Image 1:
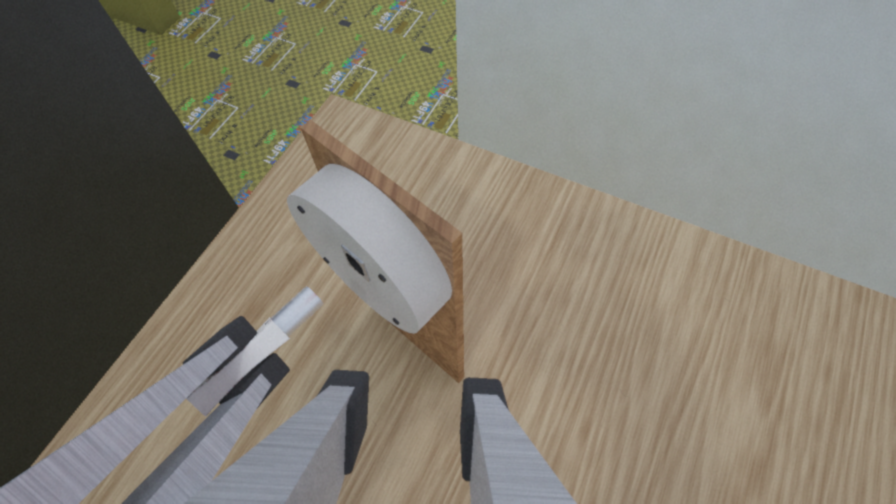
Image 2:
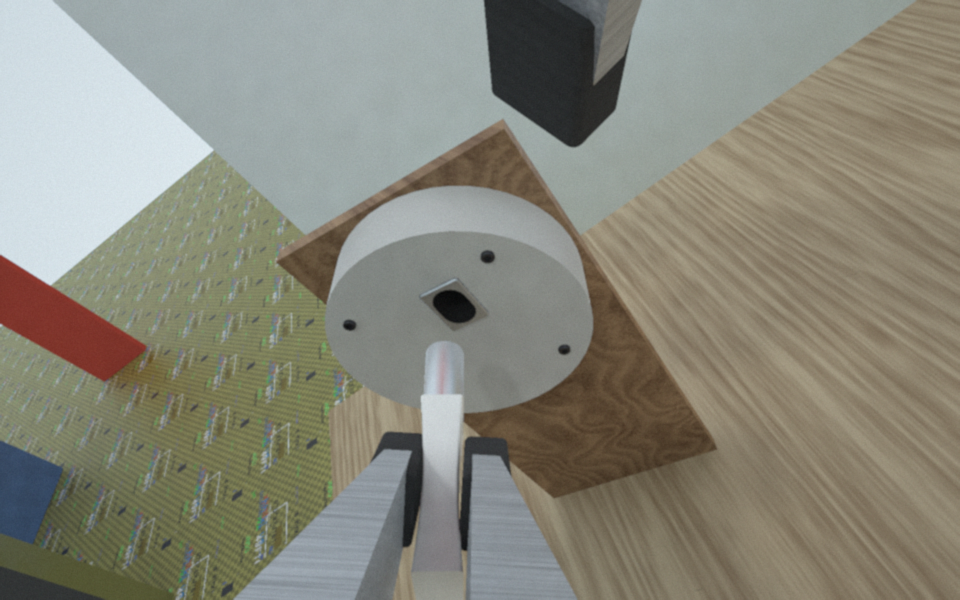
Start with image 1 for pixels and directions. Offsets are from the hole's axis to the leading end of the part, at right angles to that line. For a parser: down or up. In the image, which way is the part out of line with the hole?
up

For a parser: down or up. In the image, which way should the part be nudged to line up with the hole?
down

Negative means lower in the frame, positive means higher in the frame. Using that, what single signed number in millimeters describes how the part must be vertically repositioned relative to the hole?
-2.0 mm

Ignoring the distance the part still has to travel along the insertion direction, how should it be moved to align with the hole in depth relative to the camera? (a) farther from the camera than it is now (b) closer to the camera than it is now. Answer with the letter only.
a

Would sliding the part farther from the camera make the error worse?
No

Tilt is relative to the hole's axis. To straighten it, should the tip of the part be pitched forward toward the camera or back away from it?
The tip should be pitched back away from the camera.

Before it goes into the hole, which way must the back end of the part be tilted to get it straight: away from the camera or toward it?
The back end must be tilted 2.7° toward the camera.
